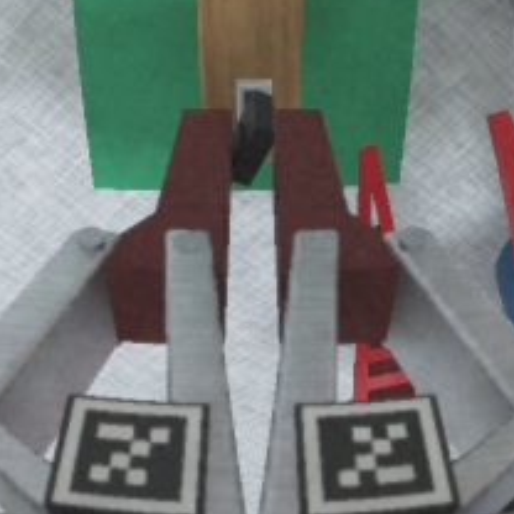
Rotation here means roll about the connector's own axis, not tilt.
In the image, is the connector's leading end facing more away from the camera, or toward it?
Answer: Away
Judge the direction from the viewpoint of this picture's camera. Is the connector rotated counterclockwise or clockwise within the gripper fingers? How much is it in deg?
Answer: Clockwise, 23 degrees
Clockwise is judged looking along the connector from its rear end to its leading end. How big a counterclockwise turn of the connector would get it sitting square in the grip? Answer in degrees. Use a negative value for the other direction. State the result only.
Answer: 23
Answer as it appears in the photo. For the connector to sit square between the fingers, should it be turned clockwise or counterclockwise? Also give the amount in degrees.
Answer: Counterclockwise, 23 degrees
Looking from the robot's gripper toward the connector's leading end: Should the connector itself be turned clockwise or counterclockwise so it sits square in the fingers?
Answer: Counterclockwise
